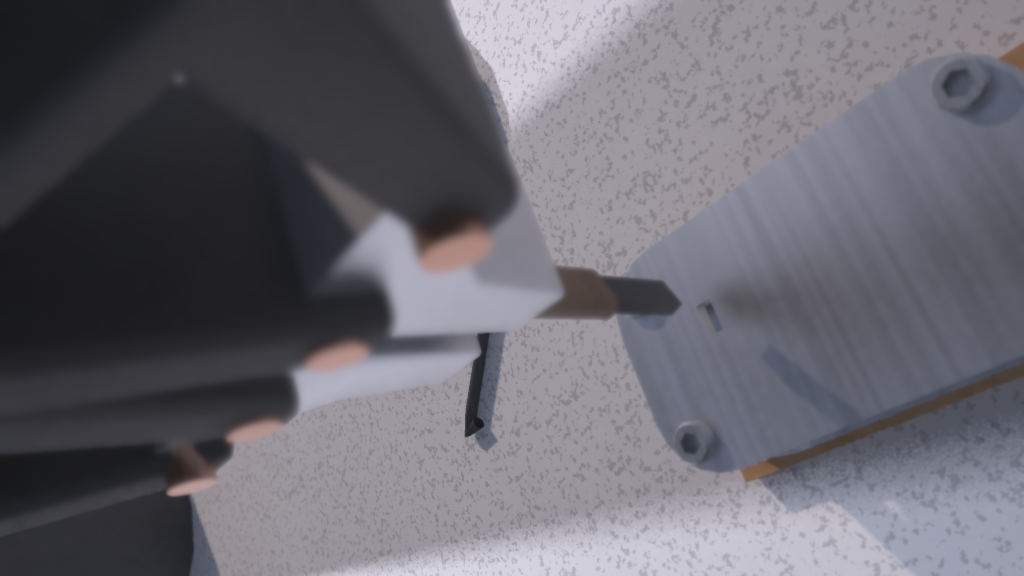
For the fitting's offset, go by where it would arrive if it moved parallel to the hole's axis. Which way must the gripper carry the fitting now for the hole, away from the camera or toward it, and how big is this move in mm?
Toward the camera, 2 mm.

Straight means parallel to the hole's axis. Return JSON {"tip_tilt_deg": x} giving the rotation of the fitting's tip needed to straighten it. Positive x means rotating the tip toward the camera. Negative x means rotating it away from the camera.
{"tip_tilt_deg": 3.7}

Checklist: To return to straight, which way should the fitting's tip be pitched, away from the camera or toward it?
The tip should be pitched 3.7° toward the camera.

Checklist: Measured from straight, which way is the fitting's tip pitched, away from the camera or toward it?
The tip is pitched 3.7° away from the camera.

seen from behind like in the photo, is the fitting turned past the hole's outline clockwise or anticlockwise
anticlockwise

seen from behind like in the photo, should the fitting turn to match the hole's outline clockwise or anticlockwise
clockwise

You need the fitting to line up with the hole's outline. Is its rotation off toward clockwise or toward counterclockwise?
It's off toward counterclockwise.

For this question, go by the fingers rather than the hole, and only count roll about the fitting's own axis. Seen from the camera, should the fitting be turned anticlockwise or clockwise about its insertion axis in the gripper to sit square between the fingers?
Clockwise

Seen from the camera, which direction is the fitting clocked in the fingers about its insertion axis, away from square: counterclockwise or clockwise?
counterclockwise

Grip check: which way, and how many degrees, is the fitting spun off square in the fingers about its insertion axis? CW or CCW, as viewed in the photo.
CCW 17.6°

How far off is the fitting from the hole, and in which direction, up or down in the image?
3 mm up

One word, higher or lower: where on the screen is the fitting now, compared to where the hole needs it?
higher

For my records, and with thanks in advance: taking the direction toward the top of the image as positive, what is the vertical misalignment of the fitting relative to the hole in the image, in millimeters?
+3 mm

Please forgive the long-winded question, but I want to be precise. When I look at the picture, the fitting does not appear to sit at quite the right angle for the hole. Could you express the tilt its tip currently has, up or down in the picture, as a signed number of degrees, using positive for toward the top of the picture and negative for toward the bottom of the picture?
-2.0°

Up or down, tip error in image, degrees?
Down 2.0°

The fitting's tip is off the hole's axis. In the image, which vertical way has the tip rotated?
Down
